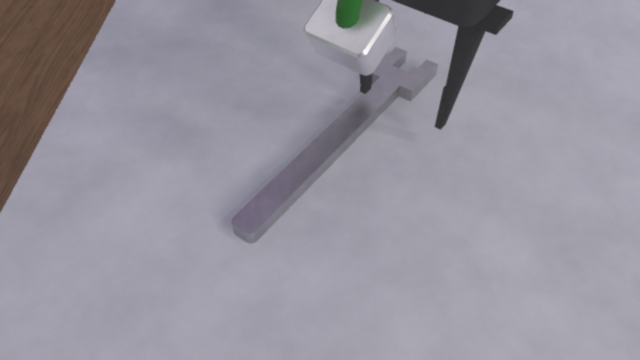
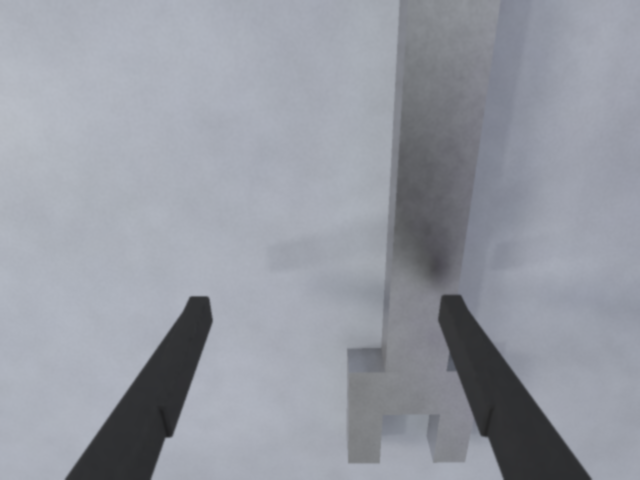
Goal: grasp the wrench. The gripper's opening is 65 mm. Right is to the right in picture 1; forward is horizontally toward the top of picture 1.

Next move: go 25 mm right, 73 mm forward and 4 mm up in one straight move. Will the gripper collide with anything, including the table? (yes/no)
no
